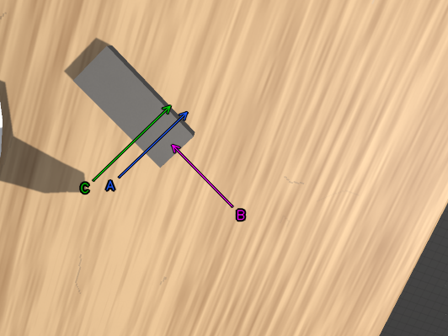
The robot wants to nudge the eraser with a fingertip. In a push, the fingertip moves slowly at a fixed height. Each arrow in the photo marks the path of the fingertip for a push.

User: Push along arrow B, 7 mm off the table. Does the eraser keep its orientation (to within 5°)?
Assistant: Yes.
